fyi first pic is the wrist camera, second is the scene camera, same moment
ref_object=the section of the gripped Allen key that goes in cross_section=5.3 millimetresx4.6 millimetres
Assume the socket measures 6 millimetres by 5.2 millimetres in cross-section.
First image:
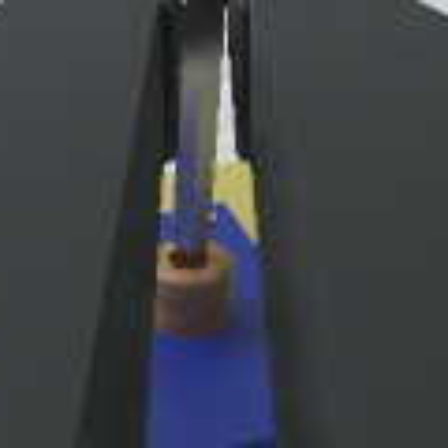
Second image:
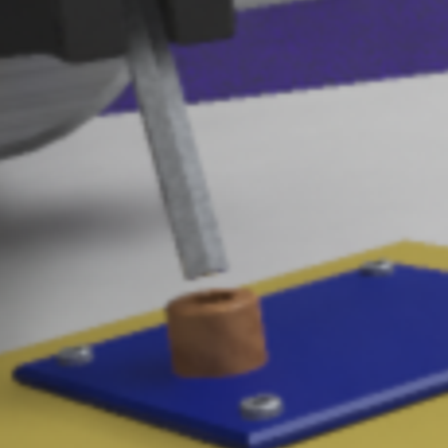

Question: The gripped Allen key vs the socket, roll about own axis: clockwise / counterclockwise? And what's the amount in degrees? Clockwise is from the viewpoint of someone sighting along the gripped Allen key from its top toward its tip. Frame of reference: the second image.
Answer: Hard to tell from this view: somewhere between 47° clockwise and 13° clockwise. A closer look or another angle would help.

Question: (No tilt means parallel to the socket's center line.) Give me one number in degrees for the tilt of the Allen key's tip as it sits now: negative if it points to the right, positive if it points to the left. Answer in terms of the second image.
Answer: -7°

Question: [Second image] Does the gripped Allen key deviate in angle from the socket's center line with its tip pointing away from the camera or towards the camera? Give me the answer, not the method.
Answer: towards

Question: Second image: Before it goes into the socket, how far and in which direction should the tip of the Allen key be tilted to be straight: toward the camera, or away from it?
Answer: 13° away from the camera

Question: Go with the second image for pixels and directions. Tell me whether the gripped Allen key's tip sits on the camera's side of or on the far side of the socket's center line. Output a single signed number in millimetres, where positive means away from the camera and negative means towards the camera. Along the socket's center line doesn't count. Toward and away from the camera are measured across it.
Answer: 0
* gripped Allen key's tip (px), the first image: (190, 239)
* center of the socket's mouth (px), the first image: (190, 258)
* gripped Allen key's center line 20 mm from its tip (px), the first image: (198, 104)
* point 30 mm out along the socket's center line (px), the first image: (186, 21)
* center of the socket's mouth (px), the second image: (210, 298)
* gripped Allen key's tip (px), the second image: (207, 276)
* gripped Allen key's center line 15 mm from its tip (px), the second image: (171, 141)
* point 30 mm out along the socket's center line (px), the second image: (170, 23)
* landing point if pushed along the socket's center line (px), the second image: (210, 298)
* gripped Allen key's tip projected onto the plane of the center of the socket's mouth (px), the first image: (190, 258)

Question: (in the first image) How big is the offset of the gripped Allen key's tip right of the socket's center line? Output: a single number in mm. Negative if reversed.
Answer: 0
